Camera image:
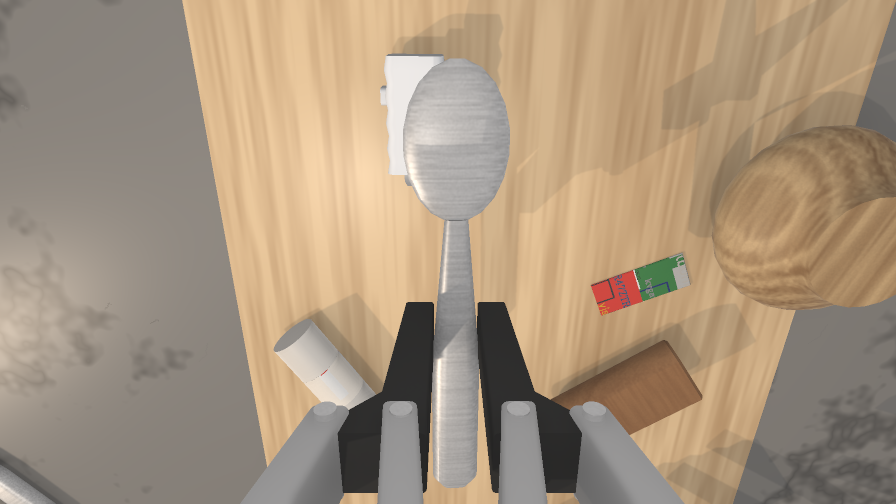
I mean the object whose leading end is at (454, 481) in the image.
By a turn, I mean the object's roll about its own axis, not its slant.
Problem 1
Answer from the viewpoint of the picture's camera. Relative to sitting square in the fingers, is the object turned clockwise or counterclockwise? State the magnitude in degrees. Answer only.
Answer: Counterclockwise, 4°

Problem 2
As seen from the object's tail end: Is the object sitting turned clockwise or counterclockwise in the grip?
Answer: Counterclockwise

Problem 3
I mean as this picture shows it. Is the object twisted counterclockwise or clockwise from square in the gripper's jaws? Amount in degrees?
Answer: Counterclockwise, 4°
